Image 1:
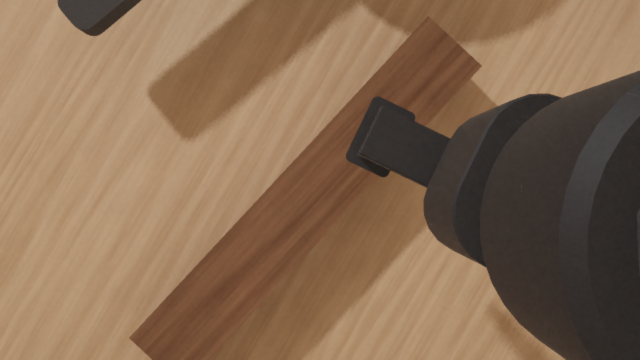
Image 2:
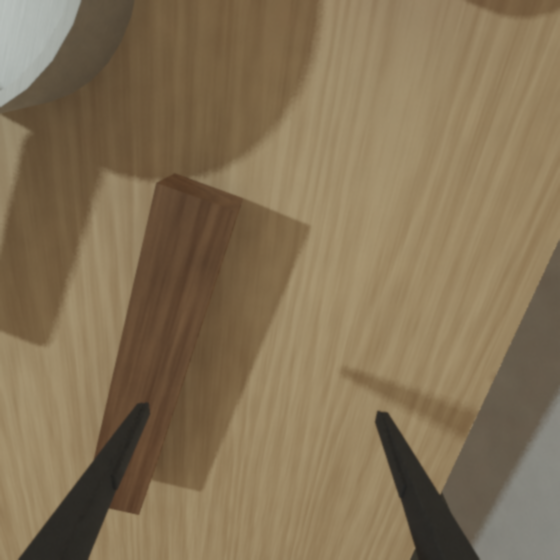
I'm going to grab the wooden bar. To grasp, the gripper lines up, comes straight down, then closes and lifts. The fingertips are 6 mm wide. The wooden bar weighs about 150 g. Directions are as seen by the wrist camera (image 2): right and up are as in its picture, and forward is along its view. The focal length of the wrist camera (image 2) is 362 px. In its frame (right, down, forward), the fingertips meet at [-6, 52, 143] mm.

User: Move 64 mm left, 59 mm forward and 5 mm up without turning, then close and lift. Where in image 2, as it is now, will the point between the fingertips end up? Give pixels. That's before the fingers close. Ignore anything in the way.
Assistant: [152, 364]

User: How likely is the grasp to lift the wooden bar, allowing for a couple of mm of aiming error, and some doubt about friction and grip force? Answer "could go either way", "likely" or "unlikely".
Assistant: likely

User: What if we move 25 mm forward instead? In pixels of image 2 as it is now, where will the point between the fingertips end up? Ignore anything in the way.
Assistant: [266, 392]

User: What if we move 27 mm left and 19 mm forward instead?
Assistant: [205, 396]

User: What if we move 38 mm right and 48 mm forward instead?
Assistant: [340, 378]

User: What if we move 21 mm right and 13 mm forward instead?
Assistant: [312, 400]
